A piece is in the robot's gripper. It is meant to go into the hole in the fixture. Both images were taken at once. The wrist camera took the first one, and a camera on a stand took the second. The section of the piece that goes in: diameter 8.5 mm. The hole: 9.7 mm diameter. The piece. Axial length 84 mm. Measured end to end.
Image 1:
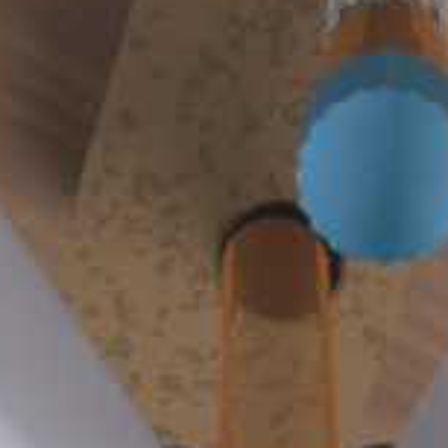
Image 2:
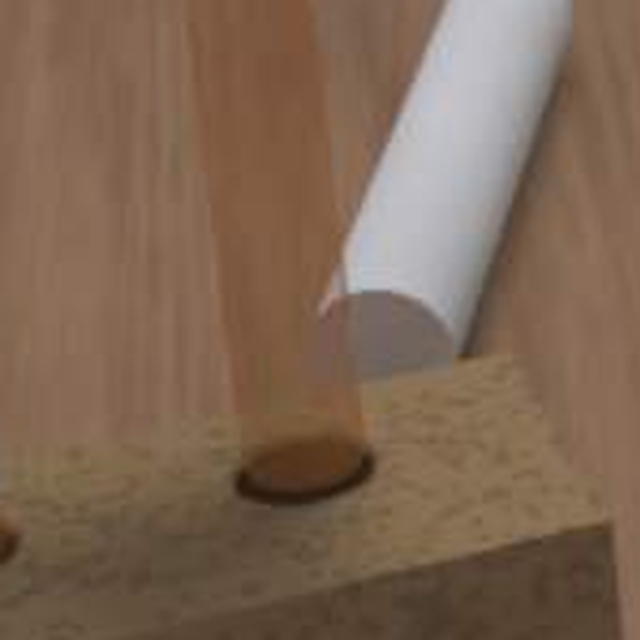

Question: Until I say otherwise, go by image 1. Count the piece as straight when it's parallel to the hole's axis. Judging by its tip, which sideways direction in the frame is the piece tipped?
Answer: Left
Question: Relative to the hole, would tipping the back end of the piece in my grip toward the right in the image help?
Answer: No
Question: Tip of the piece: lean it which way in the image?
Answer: Right
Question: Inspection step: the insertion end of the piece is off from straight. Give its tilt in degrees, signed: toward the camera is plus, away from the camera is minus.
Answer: 2°
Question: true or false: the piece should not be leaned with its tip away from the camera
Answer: false
